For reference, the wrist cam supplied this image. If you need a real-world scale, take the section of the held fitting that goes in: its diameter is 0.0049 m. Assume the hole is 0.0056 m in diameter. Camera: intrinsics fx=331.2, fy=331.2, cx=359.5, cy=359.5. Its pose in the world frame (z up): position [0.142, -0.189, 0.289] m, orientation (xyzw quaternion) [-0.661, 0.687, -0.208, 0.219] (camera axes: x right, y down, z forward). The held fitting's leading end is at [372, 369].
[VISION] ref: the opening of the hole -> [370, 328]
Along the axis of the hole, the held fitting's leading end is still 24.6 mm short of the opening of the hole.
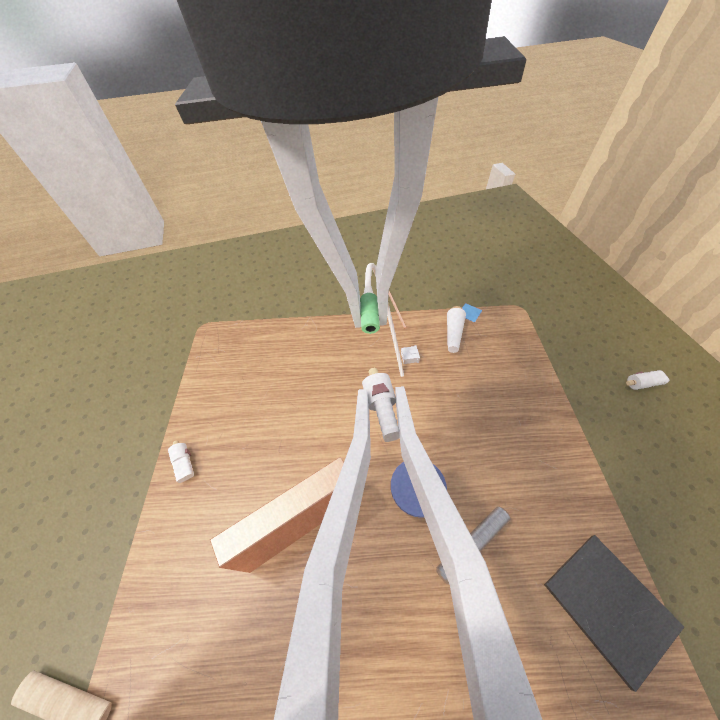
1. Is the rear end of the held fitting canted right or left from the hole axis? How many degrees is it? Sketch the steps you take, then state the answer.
Leading end at [372, 369]
30 mm back along its center line: [387, 422]
If it were straight, that would be at [376, 424]
The difference has a component of 11.9 px right
At about 2.09 px/mm, that's 11.9 / 2.09 = 5.7 mm
Its rear end leans asin(5.7 / 30) = 11° that way, so its leading end points left
Answer: 11 degrees right
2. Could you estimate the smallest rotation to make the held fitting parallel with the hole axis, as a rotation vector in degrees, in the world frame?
[1, 0, -11]
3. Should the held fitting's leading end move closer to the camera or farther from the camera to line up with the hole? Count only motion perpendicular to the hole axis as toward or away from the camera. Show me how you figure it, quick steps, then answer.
Leading end at [372, 369], hole at [370, 328]
Gap along the axis ≈ 24.6 mm
Pushed straight in, it lands at [370, 332]
Its miss has a component of 3.4 px farther from the camera
Scale that way ≈ 1.06 px/mm
Offset = 3.4 / 1.06 = 3.2 mm
Answer: closer
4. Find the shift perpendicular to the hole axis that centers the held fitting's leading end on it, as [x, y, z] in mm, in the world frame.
[-0.2, -0.1, 3.2]
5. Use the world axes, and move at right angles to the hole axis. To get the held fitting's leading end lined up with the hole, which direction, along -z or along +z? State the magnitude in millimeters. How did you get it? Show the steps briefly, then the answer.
Move right ≈ 0.2 mm, along [0.00, -1.00, 0.04]
Move farther from the camera ≈ -3.2 mm, along [0.07, -0.04, -1.00]
z: 0.2 × 0.04 + -3.2 × -1.0 = 3.2 mm
Answer: 3.2 mm +z
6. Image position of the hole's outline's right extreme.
[375, 328]
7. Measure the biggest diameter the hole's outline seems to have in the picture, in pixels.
10
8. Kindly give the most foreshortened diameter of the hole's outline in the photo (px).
6
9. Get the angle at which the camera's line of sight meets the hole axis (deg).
53
